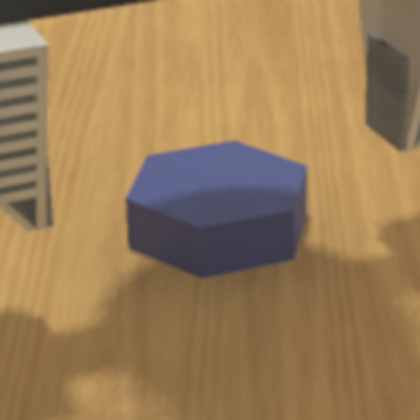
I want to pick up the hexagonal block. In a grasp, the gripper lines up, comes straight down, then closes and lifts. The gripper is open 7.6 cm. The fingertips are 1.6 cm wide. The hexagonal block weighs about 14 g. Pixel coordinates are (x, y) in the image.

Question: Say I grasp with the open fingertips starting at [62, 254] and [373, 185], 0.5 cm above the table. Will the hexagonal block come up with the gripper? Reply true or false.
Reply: true
